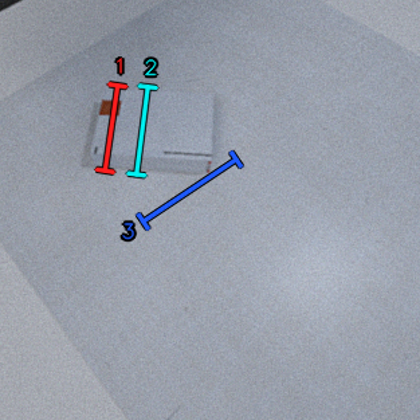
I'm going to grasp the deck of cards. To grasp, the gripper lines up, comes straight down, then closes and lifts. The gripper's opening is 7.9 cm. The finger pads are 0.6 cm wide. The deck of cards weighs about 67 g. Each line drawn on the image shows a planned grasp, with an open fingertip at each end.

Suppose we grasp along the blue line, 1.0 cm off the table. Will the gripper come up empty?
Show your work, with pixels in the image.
Open fingertips: (143, 221) and (236, 159)
Way in: clear.
Between the pads: nothing. They close 0.4 cm to the side of it.
Answer: Yes.
